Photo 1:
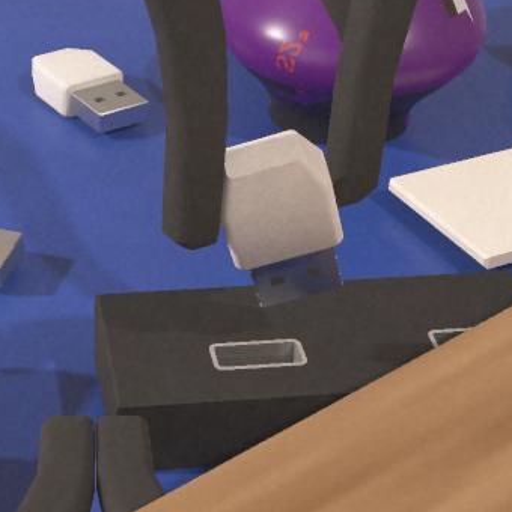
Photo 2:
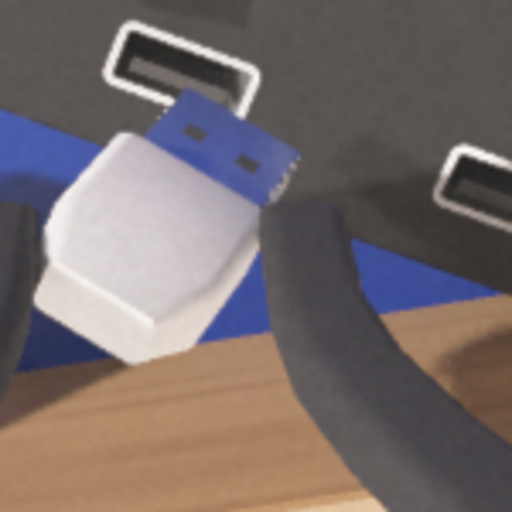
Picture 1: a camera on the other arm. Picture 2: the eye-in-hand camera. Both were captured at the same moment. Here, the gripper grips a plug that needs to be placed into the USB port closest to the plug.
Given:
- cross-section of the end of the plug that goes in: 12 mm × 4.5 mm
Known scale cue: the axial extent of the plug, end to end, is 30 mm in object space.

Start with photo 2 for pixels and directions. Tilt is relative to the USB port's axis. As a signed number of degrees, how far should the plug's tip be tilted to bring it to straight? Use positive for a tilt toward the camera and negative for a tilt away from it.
-8°
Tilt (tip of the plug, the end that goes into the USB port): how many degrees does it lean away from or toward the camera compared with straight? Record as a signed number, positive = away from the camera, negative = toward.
-8°
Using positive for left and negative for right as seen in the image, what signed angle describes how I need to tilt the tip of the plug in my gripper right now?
25°
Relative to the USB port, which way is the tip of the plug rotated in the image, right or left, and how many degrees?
Right, 25 degrees
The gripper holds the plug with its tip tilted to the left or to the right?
The tip is tilted to the right.
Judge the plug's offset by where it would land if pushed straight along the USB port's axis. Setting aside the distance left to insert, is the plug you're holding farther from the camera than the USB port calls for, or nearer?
Farther
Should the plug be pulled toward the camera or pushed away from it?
pulled
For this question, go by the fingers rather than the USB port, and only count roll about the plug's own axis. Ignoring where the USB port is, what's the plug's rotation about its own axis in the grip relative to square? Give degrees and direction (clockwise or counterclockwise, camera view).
21° clockwise
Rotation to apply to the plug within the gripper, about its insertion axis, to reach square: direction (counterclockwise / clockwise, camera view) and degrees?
counterclockwise, 21°
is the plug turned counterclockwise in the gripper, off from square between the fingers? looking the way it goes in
no
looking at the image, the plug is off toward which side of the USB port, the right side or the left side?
the right side
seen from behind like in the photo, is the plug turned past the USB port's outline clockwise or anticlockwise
clockwise
